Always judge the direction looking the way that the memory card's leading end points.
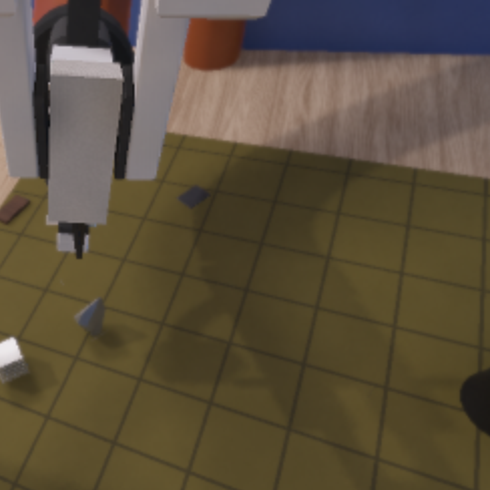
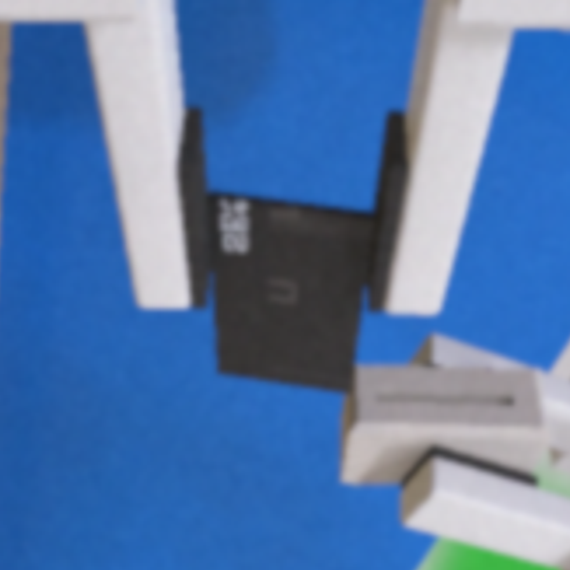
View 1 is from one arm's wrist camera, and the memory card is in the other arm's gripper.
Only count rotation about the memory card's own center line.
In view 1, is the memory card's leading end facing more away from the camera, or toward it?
Toward
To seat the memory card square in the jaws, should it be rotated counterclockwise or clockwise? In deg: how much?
Counterclockwise, 10°
